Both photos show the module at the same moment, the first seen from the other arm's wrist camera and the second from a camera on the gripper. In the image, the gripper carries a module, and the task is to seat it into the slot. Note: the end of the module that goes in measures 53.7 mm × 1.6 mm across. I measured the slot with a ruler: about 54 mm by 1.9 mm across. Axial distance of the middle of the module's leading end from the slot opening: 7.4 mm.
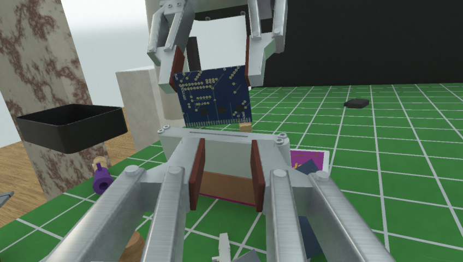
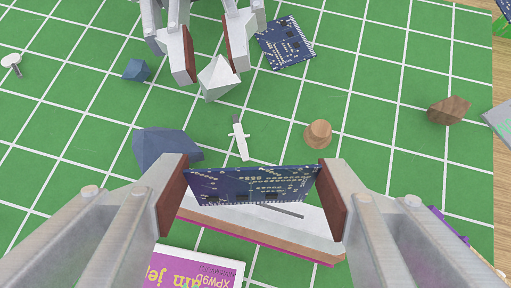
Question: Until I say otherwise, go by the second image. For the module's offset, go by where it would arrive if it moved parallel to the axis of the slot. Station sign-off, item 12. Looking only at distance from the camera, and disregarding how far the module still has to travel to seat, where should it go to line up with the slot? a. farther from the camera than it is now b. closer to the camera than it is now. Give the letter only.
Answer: a
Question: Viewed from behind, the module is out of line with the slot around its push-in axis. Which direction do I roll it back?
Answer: Clockwise
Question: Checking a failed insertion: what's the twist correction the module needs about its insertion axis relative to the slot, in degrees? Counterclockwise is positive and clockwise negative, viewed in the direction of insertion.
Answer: -20°
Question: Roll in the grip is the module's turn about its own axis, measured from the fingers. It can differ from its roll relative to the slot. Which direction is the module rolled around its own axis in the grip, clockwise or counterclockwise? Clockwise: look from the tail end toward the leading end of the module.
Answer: counterclockwise
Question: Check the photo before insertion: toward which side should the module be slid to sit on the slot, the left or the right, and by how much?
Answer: The right, 2.1 mm
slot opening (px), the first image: [217, 134]
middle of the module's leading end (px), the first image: [218, 124]
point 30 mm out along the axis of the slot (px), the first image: [209, 99]
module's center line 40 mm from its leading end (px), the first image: [209, 74]
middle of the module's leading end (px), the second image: [252, 202]
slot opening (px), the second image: [255, 202]
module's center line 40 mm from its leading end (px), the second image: [253, 172]
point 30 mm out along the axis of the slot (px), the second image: [259, 182]
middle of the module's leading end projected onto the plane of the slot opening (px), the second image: [251, 206]
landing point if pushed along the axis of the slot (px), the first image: [220, 132]
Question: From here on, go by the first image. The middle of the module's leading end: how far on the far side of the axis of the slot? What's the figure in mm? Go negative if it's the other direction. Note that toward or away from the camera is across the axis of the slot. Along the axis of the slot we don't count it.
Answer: 1.4
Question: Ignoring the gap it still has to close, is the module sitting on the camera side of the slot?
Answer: No
